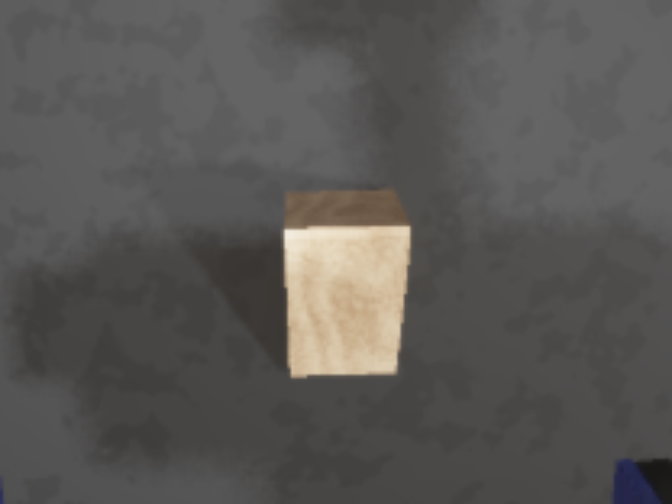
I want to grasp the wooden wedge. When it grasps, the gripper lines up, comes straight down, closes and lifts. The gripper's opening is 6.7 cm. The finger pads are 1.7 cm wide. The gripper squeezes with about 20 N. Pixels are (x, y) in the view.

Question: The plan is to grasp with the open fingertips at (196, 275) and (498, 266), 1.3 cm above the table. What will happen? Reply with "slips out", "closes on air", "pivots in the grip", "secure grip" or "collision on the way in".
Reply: secure grip
